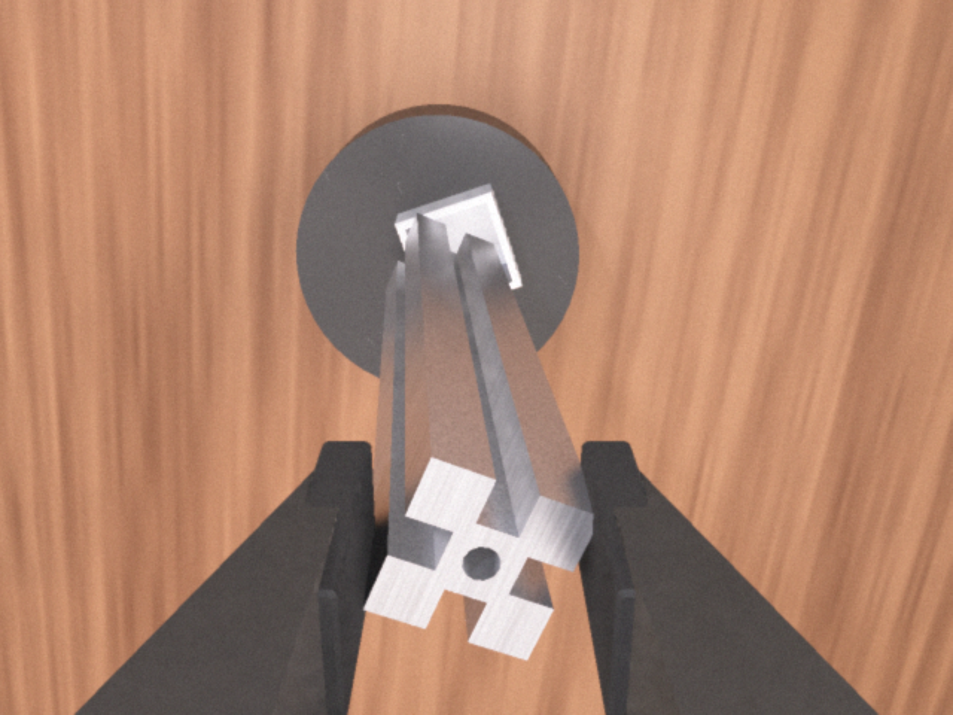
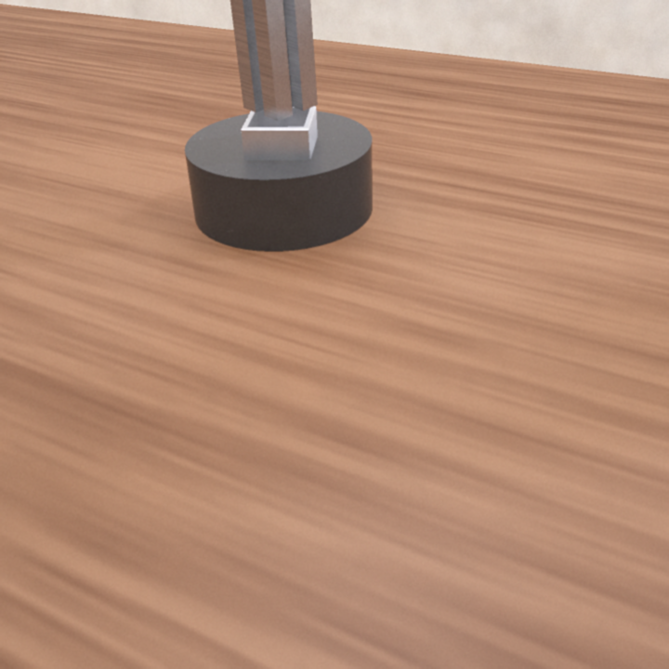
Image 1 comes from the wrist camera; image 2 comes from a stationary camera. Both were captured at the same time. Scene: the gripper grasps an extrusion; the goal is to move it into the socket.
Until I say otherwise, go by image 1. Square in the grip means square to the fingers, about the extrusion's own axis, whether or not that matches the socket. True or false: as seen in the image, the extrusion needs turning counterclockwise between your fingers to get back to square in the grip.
True
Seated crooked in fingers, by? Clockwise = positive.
+23°
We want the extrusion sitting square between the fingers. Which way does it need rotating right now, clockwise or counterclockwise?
It needs rotating counterclockwise, by 23°.
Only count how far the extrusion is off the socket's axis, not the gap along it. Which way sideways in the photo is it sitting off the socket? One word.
left
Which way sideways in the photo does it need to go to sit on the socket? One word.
right
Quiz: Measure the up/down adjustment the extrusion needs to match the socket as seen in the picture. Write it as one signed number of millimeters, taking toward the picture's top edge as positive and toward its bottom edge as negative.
+1.8 mm
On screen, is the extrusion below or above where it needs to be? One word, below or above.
below
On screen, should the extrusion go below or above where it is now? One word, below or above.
above
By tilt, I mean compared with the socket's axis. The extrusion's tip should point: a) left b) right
b
